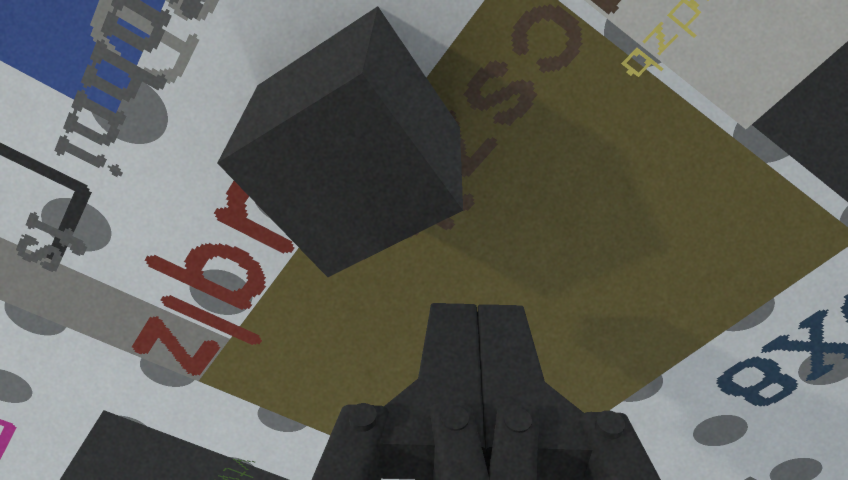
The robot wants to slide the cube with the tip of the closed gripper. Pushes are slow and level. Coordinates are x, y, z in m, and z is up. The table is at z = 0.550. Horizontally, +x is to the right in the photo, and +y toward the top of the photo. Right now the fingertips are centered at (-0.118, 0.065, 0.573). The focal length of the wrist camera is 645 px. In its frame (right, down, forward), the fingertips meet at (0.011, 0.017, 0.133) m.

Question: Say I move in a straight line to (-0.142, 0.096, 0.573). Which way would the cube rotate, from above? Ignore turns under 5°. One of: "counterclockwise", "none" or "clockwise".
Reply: clockwise

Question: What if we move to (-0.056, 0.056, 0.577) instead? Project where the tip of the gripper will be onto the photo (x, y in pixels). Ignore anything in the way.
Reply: (772, 372)

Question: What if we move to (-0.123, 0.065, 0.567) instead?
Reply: (448, 301)

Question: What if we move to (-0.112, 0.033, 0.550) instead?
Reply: (487, 346)
